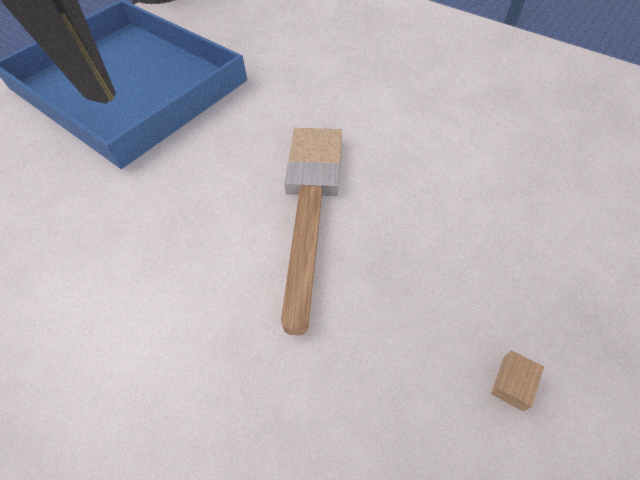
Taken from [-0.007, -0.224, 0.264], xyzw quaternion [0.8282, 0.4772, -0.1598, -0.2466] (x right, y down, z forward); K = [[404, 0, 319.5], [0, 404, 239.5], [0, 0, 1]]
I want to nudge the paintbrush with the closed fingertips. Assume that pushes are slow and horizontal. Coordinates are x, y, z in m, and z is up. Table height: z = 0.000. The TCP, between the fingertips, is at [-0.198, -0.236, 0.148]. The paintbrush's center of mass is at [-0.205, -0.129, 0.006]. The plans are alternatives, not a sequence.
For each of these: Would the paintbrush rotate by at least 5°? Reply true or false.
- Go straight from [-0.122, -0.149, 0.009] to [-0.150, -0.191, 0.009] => true
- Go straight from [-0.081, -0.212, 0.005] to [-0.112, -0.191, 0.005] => false
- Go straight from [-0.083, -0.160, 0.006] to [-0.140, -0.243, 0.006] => true
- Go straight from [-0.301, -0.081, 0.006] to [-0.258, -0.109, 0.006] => false
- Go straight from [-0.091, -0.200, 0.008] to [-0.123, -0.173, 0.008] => false
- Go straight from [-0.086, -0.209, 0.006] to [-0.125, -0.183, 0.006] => false
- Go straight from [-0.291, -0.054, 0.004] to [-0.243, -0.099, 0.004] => false
